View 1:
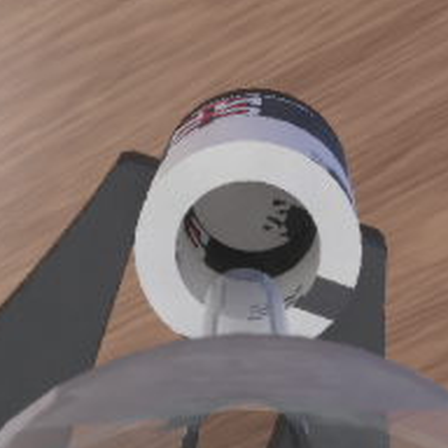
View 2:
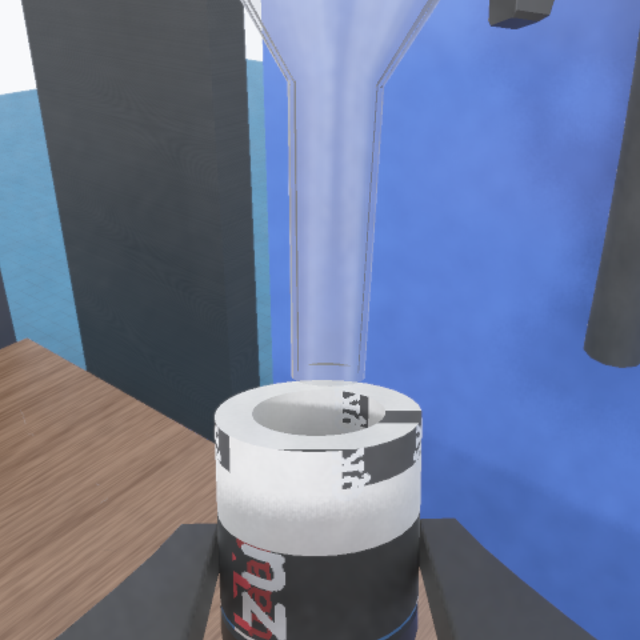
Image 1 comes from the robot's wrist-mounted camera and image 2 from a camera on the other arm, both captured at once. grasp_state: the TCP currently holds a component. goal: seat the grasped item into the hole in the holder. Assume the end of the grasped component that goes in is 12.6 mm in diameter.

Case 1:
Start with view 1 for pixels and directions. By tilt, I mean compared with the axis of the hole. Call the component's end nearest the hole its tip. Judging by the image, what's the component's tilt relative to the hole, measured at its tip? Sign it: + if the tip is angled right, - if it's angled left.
-2°
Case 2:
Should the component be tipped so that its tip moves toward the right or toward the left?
Its tip should move toward the right.
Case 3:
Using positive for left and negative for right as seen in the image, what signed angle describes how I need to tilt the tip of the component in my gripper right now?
-2°
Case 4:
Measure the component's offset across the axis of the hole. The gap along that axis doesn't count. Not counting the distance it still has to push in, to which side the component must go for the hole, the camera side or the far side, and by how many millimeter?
To the camera side, 5 mm.
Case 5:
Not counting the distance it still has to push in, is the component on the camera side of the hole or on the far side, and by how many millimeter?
On the far side, 5 mm.
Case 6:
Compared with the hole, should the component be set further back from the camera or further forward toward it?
Further forward
